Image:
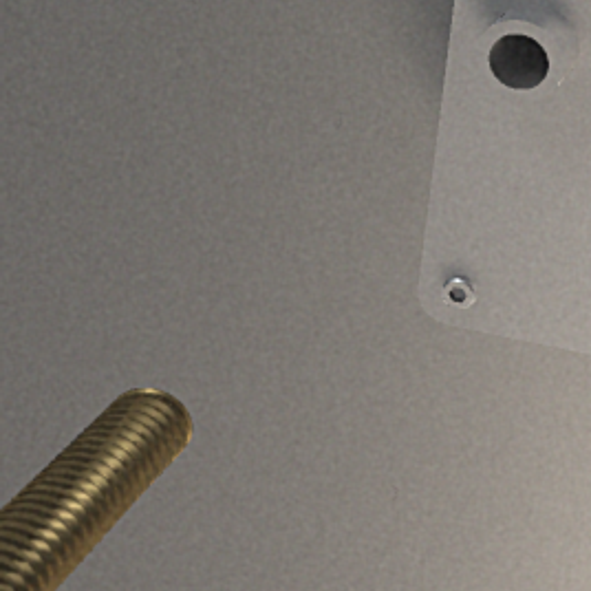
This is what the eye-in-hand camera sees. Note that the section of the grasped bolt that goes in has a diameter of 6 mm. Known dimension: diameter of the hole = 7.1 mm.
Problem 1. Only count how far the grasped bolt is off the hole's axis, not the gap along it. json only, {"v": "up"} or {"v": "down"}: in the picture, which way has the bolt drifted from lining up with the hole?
{"v": "down"}
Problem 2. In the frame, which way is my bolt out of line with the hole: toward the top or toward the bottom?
bottom
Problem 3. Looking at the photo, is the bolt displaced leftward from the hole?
Yes
